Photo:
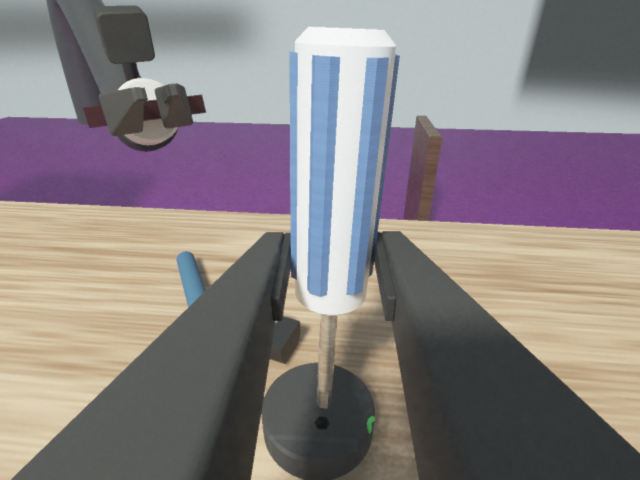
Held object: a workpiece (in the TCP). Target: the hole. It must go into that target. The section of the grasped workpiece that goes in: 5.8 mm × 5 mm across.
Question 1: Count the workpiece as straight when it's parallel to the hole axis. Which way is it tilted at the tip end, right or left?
left
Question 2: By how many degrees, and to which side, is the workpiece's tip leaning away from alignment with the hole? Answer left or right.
1.7 degrees, left
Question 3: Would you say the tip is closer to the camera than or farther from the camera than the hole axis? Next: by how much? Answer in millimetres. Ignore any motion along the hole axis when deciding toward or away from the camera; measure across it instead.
0.6 mm closer
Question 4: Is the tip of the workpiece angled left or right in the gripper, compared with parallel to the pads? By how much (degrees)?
3.3° left
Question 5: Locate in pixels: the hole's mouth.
(322, 422)
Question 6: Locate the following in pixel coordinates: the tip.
(323, 403)
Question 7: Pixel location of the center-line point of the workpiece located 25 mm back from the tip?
(326, 358)
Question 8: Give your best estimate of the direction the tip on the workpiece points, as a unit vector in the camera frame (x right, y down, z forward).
[-0.03, 0.87, 0.49]
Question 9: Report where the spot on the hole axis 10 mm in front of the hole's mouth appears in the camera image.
(322, 407)
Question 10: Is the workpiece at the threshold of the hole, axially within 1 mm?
no
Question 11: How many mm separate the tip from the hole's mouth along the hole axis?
13.3 mm
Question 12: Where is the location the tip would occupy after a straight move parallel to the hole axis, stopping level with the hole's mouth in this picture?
(323, 424)
